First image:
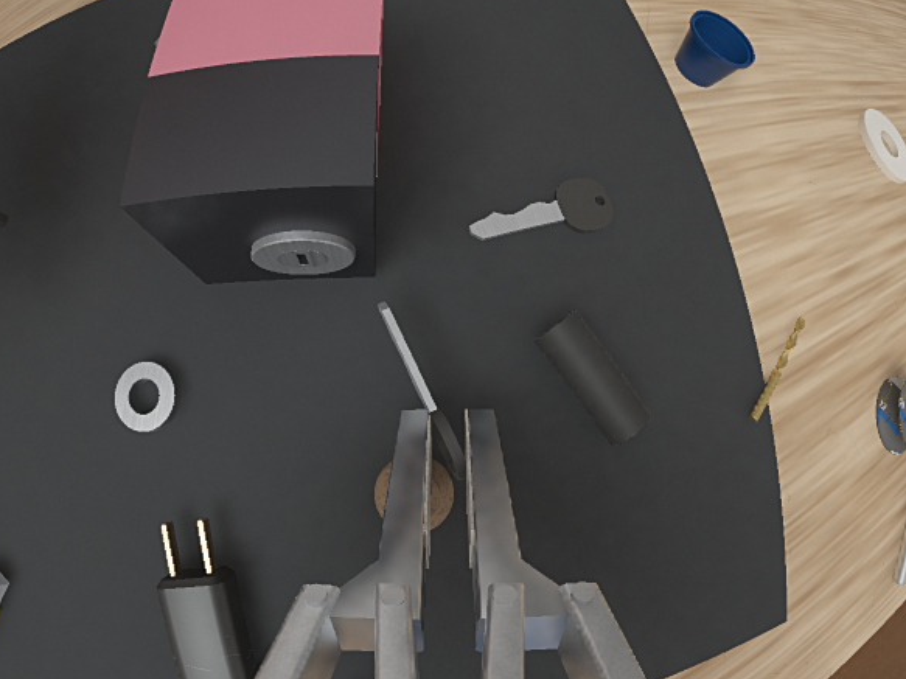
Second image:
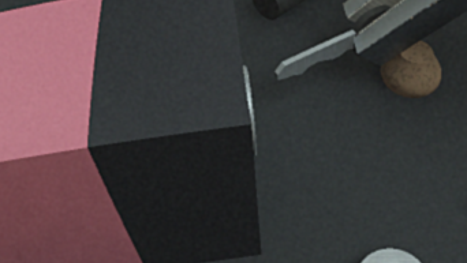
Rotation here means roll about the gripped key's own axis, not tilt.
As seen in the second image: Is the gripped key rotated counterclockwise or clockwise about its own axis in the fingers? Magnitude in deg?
7° counterclockwise

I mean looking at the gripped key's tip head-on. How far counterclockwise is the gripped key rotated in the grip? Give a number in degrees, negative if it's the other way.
+7
